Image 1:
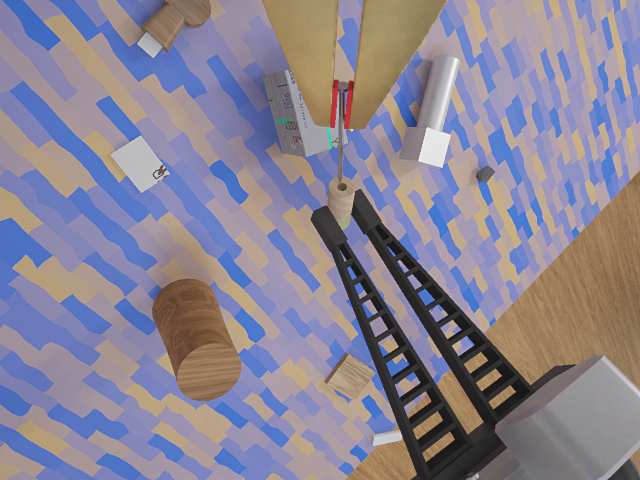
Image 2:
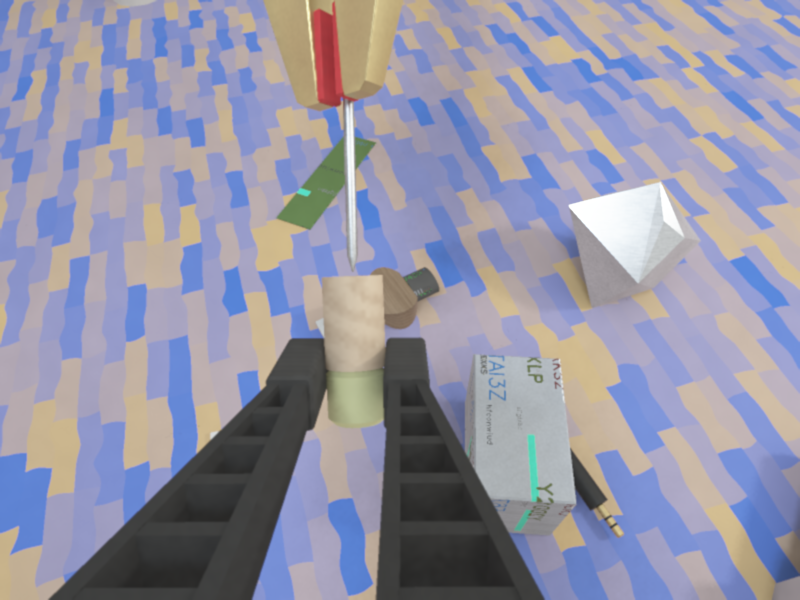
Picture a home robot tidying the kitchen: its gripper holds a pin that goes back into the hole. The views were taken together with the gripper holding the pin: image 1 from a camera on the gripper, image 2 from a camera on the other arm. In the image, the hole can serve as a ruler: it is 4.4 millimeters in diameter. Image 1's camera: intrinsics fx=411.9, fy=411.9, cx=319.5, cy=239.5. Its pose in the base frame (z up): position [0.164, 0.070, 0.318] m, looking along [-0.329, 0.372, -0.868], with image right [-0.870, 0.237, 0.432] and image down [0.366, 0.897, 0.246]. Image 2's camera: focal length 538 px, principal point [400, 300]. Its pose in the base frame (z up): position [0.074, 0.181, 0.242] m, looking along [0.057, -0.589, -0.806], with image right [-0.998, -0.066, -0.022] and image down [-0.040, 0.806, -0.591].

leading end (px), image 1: [340, 182]
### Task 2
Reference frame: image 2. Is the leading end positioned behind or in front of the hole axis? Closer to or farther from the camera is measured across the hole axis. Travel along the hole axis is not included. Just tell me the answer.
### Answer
behind
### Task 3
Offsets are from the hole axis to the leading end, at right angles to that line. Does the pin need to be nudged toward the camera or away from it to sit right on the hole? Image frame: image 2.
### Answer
Toward it
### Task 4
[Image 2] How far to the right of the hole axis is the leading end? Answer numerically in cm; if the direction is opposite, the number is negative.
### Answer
0.0
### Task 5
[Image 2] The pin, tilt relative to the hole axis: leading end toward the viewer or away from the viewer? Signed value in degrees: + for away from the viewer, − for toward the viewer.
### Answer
-5.8
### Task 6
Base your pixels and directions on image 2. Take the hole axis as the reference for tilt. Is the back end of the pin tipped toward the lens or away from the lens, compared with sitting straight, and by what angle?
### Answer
Away from the lens, 5.8°
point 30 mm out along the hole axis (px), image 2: [345, 115]
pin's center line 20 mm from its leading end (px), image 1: [340, 147]
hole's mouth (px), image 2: [352, 276]
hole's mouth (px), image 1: [342, 186]
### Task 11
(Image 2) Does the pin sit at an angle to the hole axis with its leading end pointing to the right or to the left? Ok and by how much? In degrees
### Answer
0.9 degrees left
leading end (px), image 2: [352, 271]
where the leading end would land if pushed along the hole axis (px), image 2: [353, 276]
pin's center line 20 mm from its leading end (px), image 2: [350, 169]
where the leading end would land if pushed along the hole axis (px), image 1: [339, 184]
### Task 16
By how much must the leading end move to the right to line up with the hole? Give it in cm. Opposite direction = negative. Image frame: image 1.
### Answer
0.1
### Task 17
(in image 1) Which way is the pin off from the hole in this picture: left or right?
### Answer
left
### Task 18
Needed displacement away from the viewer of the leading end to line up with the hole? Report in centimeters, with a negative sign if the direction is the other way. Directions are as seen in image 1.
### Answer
-0.1
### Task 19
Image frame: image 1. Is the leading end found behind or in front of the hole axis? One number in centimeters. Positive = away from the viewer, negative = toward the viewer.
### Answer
0.1
